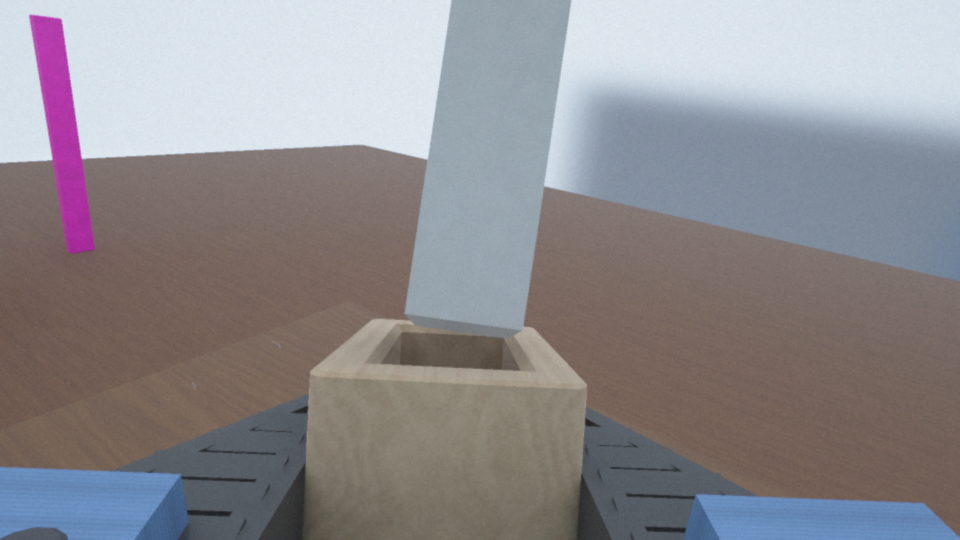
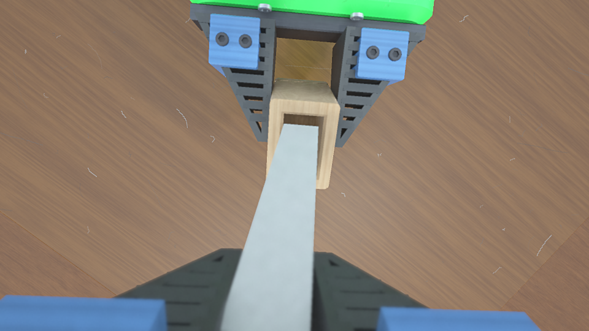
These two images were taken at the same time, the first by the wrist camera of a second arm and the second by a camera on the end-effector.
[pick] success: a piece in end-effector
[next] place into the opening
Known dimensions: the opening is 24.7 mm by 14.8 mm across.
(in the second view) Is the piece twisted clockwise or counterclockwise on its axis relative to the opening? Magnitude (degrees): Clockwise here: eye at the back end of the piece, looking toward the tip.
Counterclockwise, 1 deg
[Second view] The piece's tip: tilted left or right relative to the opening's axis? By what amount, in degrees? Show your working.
Tip at (299, 152)
50 mm back along its center line: (285, 240)
If it were straight, that would be at (304, 236)
The difference has a component of 20.1 px left
At about 4.26 px/mm, that's 20.1 / 4.26 = 4.7 mm
Its back end leans asin(4.7 / 50) = 5° that way, so its tip points right
Answer: Right, 5 deg
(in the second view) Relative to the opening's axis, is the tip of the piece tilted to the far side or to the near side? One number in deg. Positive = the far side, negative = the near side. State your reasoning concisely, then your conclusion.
If it were straight, the piece would be seen about 23° from end-on
It's seen about 25° from end-on
Its back end leans 25 - 23 = 2° to the far side, so its tip points to the near side
Answer: -2
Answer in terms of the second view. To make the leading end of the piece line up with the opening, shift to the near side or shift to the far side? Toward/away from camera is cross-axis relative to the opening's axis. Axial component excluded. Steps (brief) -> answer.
The second view: tip at (299, 152), opening at (301, 147)
The first view: tip at (459, 322), opening at (452, 342)
Let g be the gap along the axis, d the offset away from the second view's camera, and s the offset to the right in the second view
s ≈ -0.8 mm
In the second view it looks 1.7 mm out along the axis: 0.38 g + 0.92 d + 0.01 s = 1.7
In the first view it looks 2.6 mm out along the axis: 0.98 g + 0.17 d - 0.03 s = 2.6
Solving: g = 2.5 mm, d = 0.8 mm
Answer: Near side
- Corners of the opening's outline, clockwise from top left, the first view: (402, 324), (503, 330), (525, 369), (375, 361)
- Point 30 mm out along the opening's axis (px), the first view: (466, 93)
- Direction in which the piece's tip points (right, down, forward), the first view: [-0.15, 0.99, 0.00]
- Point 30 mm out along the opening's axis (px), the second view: (304, 185)
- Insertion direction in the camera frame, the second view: [-0.01, -0.43, 0.90]
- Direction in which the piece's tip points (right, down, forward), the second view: [0.08, -0.46, 0.89]
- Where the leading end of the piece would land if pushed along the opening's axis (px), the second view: (299, 149)
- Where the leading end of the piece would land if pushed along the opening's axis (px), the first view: (457, 341)
